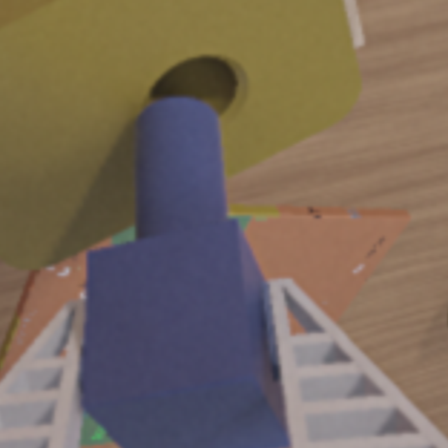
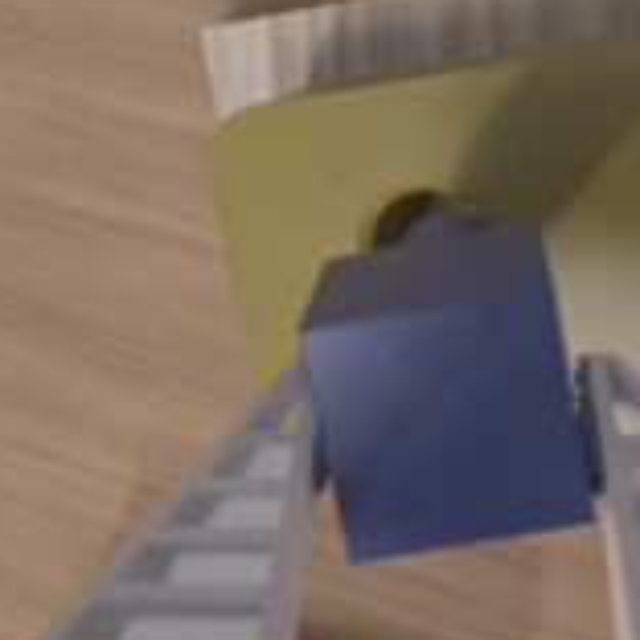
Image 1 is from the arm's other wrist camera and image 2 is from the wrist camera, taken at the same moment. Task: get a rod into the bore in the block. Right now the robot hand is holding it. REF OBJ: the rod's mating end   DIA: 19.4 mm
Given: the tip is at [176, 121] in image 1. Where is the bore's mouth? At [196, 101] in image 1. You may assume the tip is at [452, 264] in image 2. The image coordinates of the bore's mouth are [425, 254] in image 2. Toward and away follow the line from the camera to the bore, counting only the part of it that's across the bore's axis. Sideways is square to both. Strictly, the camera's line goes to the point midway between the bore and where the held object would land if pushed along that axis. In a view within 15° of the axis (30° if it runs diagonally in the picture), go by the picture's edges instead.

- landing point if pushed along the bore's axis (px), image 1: [170, 109]
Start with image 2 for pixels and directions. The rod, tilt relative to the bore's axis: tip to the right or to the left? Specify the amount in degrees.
18° left
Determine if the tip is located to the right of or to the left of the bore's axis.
right
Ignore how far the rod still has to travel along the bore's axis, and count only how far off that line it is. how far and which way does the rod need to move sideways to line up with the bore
6.4 mm left
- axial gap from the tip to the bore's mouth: 4.3 mm
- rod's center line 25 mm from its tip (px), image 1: [181, 208]
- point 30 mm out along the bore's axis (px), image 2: [361, 304]
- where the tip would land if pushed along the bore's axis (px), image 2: [460, 257]
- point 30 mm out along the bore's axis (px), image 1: [246, 190]
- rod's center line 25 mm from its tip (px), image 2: [451, 306]
